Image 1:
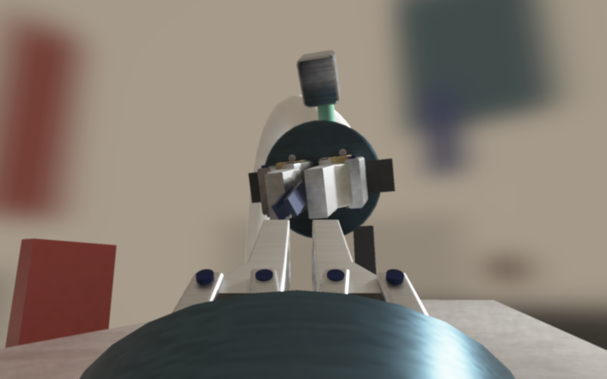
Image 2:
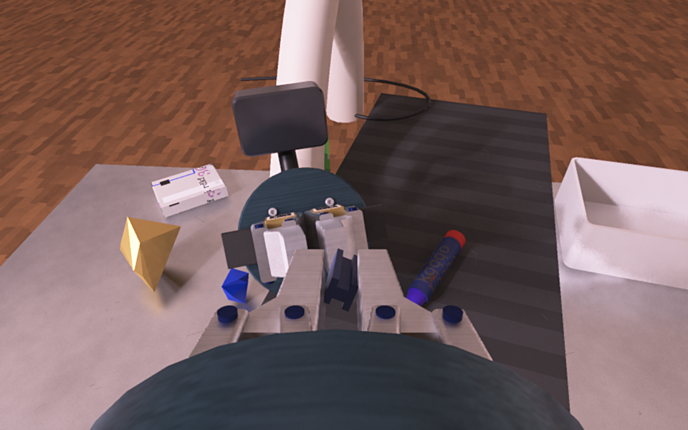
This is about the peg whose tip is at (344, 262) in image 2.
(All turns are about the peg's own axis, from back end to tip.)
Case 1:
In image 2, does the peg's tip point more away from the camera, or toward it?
Away

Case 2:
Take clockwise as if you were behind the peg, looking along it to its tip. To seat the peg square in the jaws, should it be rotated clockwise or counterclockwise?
Counterclockwise
